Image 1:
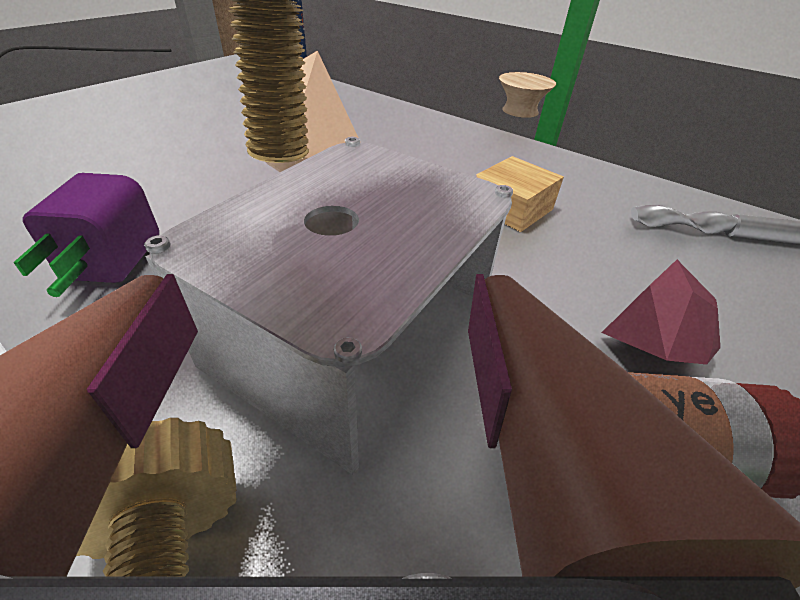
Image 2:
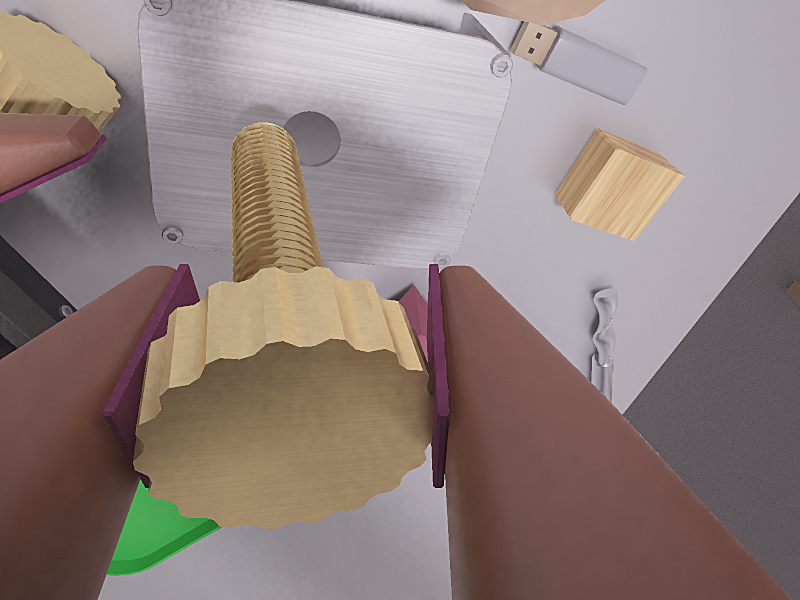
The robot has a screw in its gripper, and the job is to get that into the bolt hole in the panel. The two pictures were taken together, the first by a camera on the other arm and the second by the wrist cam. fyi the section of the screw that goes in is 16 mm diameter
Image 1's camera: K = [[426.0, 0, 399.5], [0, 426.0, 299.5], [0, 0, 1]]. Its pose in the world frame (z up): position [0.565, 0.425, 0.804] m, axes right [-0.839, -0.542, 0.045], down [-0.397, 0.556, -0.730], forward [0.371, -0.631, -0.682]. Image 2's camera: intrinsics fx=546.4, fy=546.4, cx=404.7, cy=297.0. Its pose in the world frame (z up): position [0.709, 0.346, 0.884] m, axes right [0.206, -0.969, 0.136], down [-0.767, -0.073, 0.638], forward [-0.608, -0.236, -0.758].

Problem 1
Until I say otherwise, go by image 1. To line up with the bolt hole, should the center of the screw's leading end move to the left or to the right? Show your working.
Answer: Leading end at (278, 152), bolt hole at (331, 219)
Gap along the axis ≈ 24.3 mm
Pushed straight in, it lands at (290, 231)
Its miss has a component of 42.2 px to the left
Scale that way ≈ 3.32 px/mm
Offset = 42.2 / 3.32 = 12.7 mm
Answer: Right

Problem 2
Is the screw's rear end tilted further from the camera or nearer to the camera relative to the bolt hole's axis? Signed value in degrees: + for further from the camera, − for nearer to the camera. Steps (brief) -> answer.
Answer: If it were straight, the screw would be seen about 66° from end-on
It's seen about 71° from end-on
Its rear end leans 71 - 66 = 5° further from the camera, so its leading end points nearer to the camera
Answer: 5

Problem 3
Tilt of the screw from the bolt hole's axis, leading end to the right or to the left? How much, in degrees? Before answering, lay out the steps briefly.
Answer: Leading end at (278, 152)
30 mm back along its center line: (266, 15)
If it were straight, that would be at (257, 16)
The difference has a component of 9.1 px to the right
At about 4.8 px/mm, that's 9.1 / 4.8 = 1.9 mm
Its rear end leans asin(1.9 / 30) = 4° that way, so its leading end points to the left
Answer: Left, 4°

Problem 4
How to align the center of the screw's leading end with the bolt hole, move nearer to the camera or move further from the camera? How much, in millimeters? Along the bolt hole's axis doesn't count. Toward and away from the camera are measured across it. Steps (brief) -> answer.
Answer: Image 1: leading end at (278, 152), bolt hole at (331, 219)
Image 2: leading end at (264, 152), bolt hole at (311, 140)
Let g be the gap along the axis, d the offset away from image 1's camera, and s the offset to the right in image 1
s ≈ -12.7 mm
In image 1 it looks 17.8 mm out along the axis: 0.84 g + 0.53 d + 0.03 s = 17.8
In image 2 it looks 3.2 mm out along the axis: 0.4 g - 0.57 d + 0.72 s = 3.2
Solving: g = 24.5 mm, d = -4.5 mm
Answer: Further, 4.5 mm
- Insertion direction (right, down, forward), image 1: [-0.04, 0.73, 0.68]
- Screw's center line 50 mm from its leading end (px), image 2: (278, 274)
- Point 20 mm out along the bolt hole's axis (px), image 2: (311, 172)
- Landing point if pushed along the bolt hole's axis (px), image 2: (269, 114)

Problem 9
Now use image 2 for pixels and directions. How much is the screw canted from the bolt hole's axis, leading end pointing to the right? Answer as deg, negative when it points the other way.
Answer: -6

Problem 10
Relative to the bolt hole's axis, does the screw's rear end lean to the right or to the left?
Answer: Right

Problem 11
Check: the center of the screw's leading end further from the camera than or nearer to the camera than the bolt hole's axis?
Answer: Nearer

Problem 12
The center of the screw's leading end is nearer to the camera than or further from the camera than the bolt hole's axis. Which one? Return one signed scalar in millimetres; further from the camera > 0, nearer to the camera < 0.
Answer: -6.2
